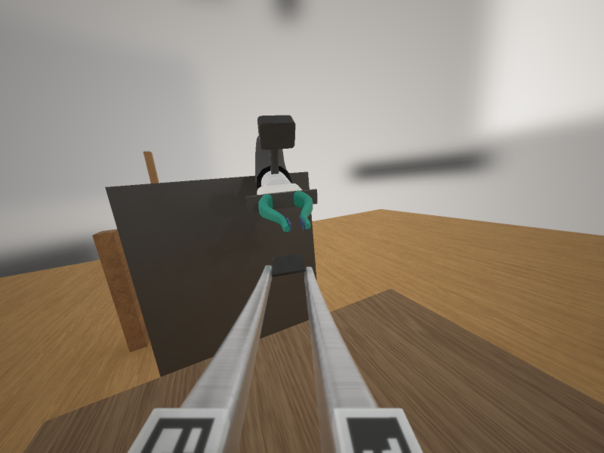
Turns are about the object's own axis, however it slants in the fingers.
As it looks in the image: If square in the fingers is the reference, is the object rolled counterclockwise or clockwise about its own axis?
Counterclockwise
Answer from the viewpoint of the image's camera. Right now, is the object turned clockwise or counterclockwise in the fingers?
Counterclockwise
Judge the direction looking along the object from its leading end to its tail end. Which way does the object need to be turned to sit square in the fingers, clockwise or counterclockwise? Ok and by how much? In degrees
Counterclockwise, 11.6 degrees
